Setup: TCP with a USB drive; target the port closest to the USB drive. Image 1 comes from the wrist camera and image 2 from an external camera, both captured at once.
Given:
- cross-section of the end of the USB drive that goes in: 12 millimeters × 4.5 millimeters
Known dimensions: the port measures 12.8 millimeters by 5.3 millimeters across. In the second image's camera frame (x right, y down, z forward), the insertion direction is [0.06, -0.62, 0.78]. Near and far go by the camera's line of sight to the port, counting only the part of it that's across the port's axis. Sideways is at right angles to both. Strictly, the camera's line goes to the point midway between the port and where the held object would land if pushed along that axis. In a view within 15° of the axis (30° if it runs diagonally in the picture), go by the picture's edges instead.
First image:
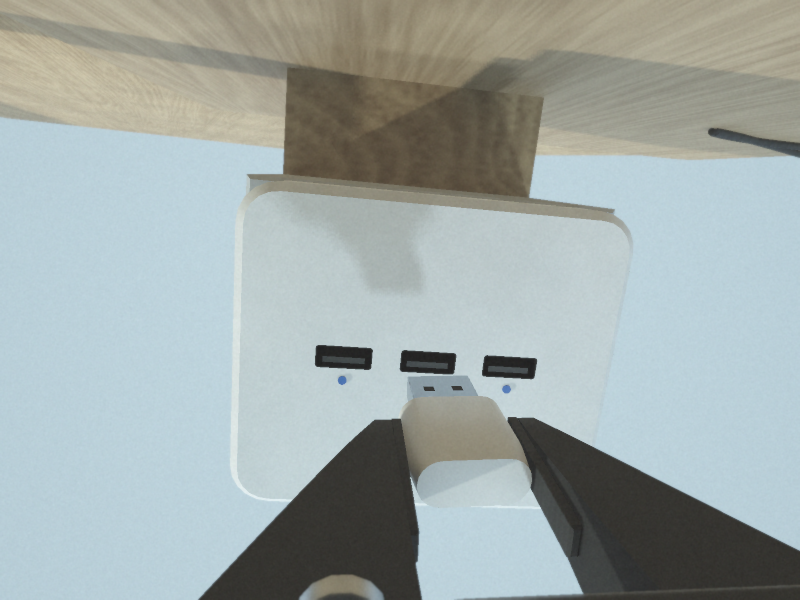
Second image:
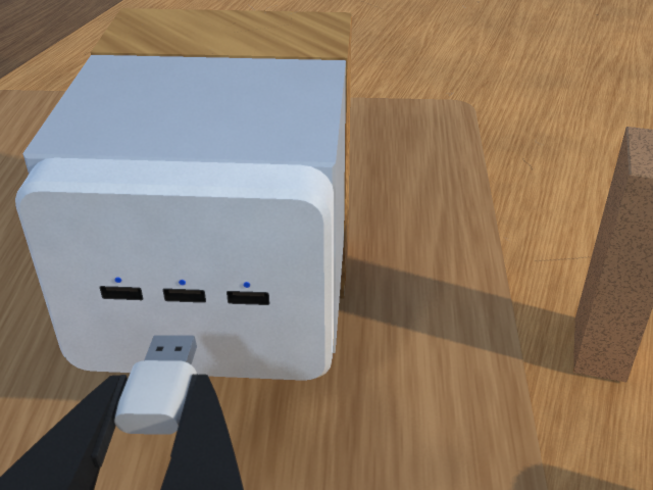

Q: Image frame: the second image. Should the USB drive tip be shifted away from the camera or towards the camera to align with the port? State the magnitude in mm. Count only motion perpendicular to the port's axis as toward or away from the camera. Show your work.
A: The second image: tip at [175, 340], port at [184, 295]
The first image: tip at [437, 385], port at [428, 362]
Let g be the gap along the axis, d the offset away from the second image's camera, and s the offset to the right in the second image
s ≈ 1.3 mm
In the second image it looks 13.0 mm out along the axis: 0.7 g + 0.72 d = 13.0
In the first image it looks 4.9 mm out along the axis: 0.38 g - 0.65 d - 0.66 s = 4.9
Solving: g = 17.3 mm, d = 1.2 mm
Answer: towards, 1.2 mm

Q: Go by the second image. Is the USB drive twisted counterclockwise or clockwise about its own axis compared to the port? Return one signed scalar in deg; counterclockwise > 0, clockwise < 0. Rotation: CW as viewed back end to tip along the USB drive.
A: 4

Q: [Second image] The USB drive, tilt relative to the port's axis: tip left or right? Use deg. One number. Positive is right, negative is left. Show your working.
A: Tip at [175, 340]
30 mm back along its center line: [147, 421]
If it were straight, that would be at [150, 425]
The difference has a component of 4.1 px left
At about 3.99 px/mm, that's 4.1 / 3.99 = 1.0 mm
Its back end leans asin(1.0 / 30) = 2° that way, so its tip points right
Answer: 2

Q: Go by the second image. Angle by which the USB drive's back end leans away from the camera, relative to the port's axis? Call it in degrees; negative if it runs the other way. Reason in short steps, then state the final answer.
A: Tip at [175, 340]
30 mm back along its center line: [147, 421]
If it were straight, that would be at [150, 425]
The difference has a component of 2.8 px towards the camera
At about 2.43 px/mm, that's 2.8 / 2.43 = 1.2 mm
Its back end leans asin(1.2 / 30) = 2° that way, so its tip points away from the camera
Answer: -2

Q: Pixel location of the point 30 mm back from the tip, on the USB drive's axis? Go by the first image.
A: [473, 479]

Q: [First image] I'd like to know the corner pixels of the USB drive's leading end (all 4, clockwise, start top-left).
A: [407, 375], [468, 374], [466, 395], [406, 396]

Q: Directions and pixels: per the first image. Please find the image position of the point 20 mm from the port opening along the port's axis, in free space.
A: [442, 399]

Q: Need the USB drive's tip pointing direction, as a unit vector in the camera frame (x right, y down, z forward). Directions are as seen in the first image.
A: [-0.10, -0.28, 0.95]

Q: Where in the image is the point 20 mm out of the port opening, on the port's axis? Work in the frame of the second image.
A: [169, 343]

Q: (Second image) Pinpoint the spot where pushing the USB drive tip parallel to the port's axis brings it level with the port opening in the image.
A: [187, 299]

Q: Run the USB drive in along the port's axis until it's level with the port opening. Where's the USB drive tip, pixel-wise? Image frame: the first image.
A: [425, 355]
